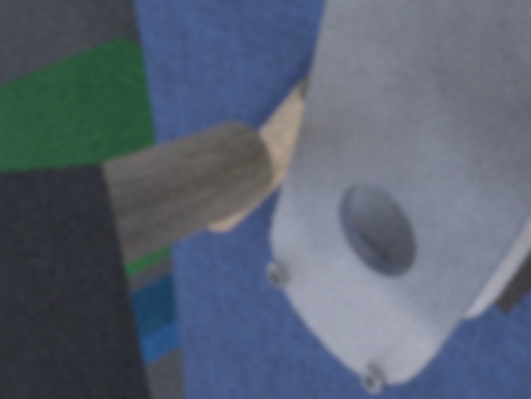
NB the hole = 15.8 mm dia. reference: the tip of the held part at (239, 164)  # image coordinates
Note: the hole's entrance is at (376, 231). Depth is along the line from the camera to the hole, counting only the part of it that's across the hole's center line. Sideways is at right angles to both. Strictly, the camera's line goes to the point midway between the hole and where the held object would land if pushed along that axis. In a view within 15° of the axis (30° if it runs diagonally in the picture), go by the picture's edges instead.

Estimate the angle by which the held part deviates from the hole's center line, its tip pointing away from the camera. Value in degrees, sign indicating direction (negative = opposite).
17

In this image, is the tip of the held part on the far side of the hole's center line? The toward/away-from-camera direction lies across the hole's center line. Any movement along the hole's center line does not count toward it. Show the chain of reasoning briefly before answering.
Tip at (239, 164), hole at (376, 231)
Gap along the axis ≈ 2.4 mm
Pushed straight in, it lands at (249, 159)
Its miss has a component of 73.2 px away from the camera
Scale that way ≈ 3.52 px/mm
Offset = 73.2 / 3.52 = 20.8 mm
Final answer: Yes

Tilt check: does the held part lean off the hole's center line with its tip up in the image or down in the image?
Down

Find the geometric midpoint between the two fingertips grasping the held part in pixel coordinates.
(31, 221)

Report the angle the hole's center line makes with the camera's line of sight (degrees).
52°

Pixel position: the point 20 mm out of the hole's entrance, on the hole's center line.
(280, 299)
